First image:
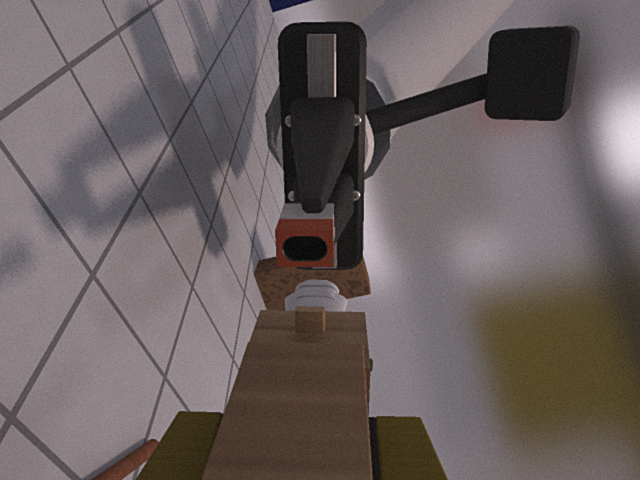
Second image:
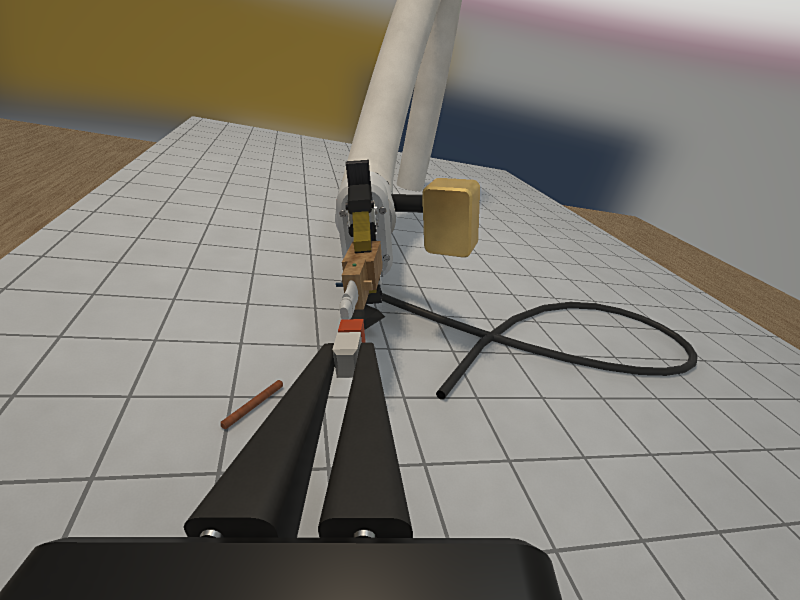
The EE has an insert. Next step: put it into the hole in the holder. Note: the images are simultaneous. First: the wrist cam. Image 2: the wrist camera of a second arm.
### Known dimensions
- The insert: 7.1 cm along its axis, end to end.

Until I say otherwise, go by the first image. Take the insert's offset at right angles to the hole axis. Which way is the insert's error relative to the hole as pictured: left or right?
Right
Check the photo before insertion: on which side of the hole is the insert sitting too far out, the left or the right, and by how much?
The right, 4.4 mm
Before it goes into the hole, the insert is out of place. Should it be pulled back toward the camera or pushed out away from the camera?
Pulled back
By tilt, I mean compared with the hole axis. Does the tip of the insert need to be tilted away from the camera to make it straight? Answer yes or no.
no
